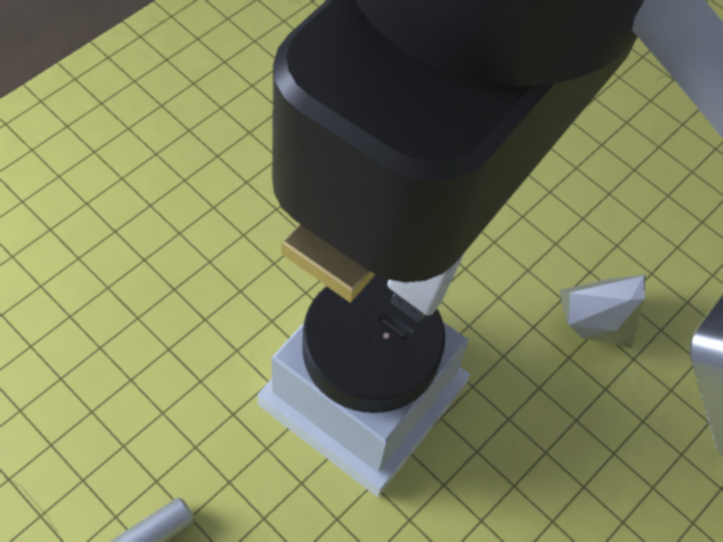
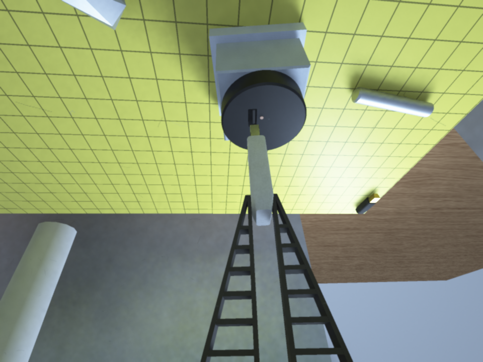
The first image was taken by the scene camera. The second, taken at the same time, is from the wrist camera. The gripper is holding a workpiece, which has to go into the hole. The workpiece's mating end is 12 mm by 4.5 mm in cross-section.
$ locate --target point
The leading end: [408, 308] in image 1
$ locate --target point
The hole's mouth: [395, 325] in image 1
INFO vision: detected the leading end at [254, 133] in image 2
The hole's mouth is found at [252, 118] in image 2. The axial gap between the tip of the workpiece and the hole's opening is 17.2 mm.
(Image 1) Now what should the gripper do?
Tilt the workpiece's back end 4° left, pivoting on its leading end. Move the workpiece 3 mm left and 1 mm farther from the camera. Then slide it straight in.
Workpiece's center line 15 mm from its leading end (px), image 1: [416, 289]
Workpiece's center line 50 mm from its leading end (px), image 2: [263, 214]
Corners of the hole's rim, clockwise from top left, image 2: [247, 109], [257, 108], [256, 126], [248, 126]
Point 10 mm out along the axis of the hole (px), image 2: [253, 129]
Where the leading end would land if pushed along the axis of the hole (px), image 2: [252, 113]
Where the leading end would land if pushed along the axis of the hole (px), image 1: [403, 330]
